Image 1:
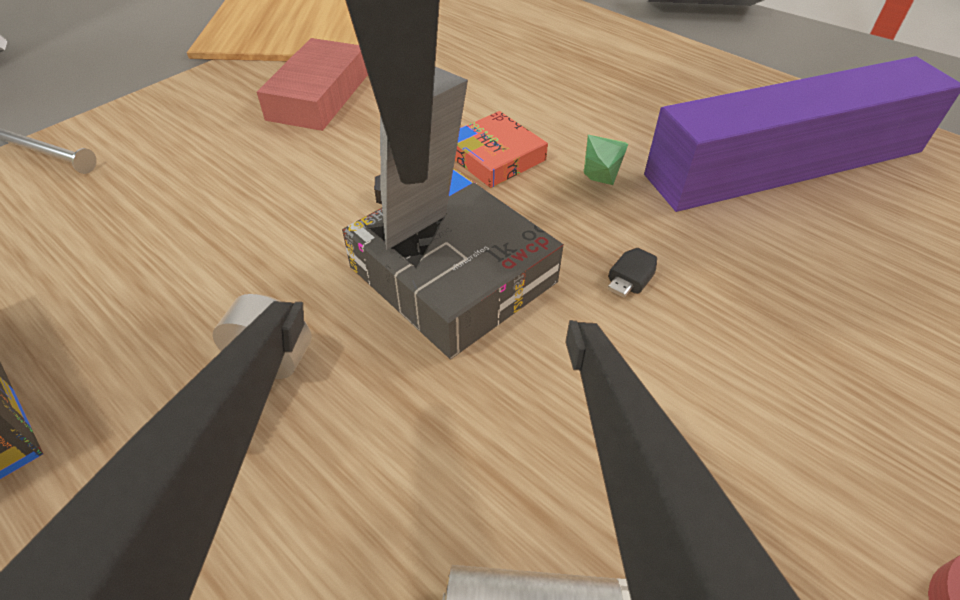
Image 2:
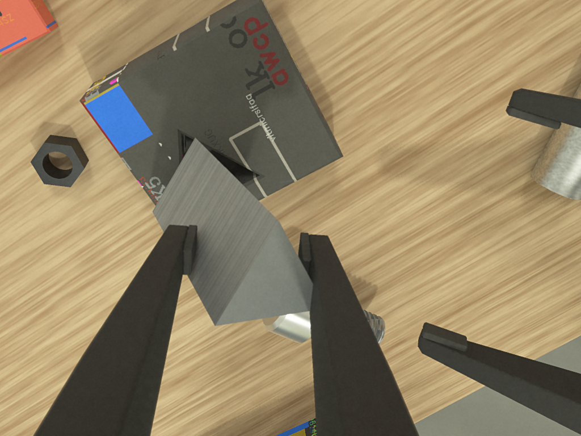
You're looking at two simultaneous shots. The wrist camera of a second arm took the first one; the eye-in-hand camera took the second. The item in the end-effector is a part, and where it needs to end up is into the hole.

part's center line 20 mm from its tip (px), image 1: (406, 188)
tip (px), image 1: (404, 217)
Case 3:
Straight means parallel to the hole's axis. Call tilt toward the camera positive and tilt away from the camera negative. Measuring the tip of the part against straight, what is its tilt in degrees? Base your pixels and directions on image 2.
-6°
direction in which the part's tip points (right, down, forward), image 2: [-0.39, -0.37, 0.84]
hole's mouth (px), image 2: (208, 176)
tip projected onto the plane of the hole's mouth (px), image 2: (195, 178)
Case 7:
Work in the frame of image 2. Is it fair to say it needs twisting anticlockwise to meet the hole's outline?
Yes
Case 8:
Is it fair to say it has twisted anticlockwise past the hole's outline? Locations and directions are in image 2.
No
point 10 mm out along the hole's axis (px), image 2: (207, 188)
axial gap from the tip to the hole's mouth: 5 mm
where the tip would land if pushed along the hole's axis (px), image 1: (405, 228)
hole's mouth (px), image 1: (409, 235)
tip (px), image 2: (194, 185)
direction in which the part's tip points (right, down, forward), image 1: [-0.14, 0.42, 0.90]
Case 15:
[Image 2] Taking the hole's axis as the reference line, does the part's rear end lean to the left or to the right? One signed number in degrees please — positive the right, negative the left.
17
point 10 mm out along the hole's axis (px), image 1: (407, 216)
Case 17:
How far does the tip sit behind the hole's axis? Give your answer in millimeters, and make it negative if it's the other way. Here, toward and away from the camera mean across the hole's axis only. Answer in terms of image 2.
1
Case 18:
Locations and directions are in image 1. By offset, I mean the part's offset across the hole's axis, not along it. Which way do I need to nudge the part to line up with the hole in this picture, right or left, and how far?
Right, 1 mm
